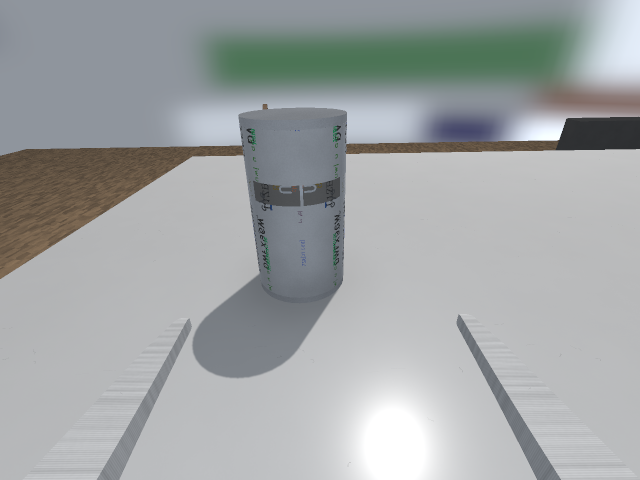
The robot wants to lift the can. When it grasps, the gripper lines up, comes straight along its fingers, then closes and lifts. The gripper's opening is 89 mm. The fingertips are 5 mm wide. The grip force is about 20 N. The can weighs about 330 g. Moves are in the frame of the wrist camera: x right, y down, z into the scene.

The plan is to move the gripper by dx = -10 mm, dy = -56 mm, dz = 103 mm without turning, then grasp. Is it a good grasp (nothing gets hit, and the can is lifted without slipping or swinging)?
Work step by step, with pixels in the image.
Open fingertips: (240, 197) and (373, 195)
Their height above the table: 71 mm
Way in: clear.
The fingers overlap it by 25 mm from their tips.
Width at the pads: 62 mm
Once gripped, the pads press on it about 15° from head-on.
Weight: about 330 g
Center of mass: (298, 205)
The pads can hold that.
Answer: Yes

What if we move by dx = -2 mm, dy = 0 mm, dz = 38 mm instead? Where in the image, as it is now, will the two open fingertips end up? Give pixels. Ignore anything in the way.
(221, 299) and (415, 297)

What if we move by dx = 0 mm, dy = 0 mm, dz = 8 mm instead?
(200, 315) and (446, 312)

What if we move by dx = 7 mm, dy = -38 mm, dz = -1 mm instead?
(210, 209) and (478, 205)

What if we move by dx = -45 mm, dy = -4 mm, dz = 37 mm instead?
(126, 291) and (321, 288)

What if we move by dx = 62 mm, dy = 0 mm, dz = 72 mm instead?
(353, 288) and (509, 285)

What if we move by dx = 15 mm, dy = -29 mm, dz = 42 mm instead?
(260, 237) and (448, 234)

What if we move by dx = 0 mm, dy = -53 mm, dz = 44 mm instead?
(229, 186) and (415, 183)

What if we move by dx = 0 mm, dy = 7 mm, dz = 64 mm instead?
(240, 302) and (404, 300)
